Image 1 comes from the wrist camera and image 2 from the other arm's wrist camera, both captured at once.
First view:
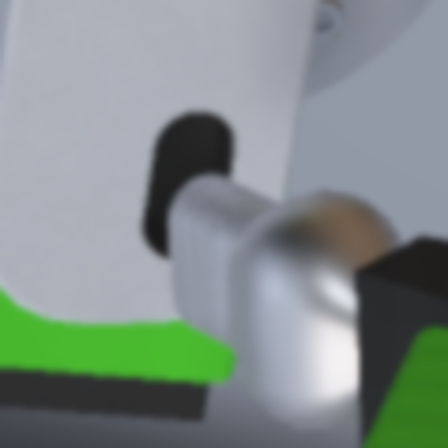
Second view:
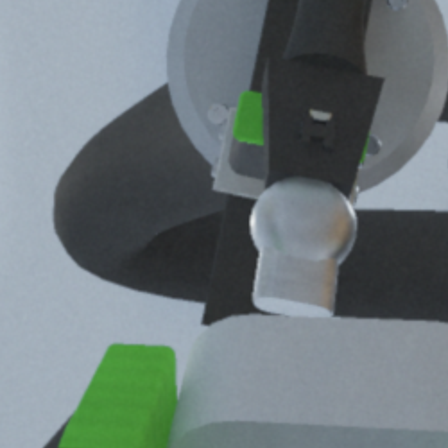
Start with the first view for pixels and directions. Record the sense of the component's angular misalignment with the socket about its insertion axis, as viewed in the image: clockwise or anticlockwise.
anticlockwise
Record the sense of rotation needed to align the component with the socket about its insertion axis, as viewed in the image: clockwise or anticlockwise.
clockwise
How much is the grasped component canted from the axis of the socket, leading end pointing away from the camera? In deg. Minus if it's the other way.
-9
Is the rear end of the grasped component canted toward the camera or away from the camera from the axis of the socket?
away
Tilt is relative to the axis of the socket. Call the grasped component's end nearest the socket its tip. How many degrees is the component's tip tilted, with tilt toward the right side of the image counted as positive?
-28°
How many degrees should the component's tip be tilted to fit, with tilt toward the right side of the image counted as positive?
28°
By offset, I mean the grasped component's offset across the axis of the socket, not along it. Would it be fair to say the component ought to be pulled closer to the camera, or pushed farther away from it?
pushed
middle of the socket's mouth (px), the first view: (189, 186)
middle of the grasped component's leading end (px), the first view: (200, 248)
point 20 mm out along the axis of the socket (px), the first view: (239, 322)
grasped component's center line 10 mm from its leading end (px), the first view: (304, 299)
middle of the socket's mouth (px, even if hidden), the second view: (280, 365)
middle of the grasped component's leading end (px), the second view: (292, 309)
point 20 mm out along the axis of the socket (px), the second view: (290, 261)
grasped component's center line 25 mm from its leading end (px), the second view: (314, 142)
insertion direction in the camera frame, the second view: [-0.11, 0.38, -0.92]
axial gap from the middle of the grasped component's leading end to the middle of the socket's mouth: 11.5 mm
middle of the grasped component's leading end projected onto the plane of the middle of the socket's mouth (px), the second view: (287, 373)
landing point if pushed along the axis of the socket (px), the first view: (174, 175)
